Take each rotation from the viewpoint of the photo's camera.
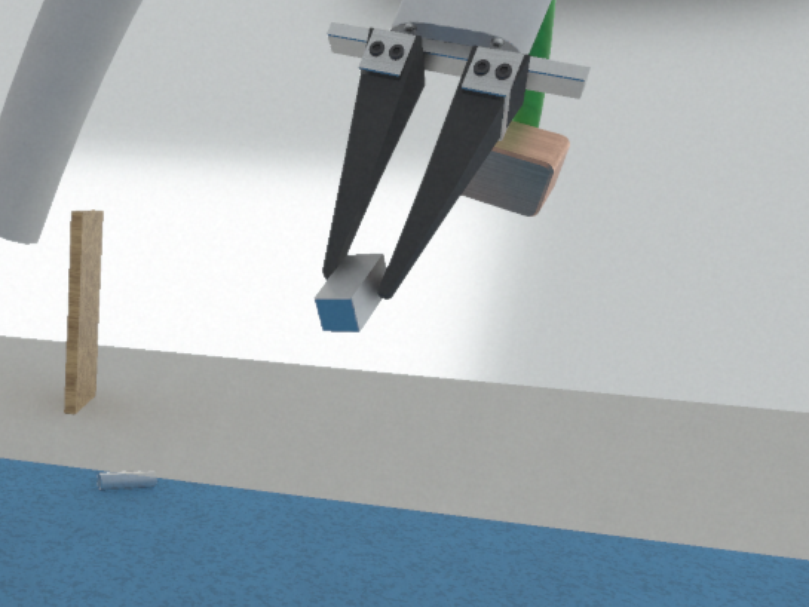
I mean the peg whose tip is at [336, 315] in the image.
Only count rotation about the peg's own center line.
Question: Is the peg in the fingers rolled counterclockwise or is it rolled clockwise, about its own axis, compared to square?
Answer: counterclockwise
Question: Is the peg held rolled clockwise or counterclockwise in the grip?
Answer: counterclockwise
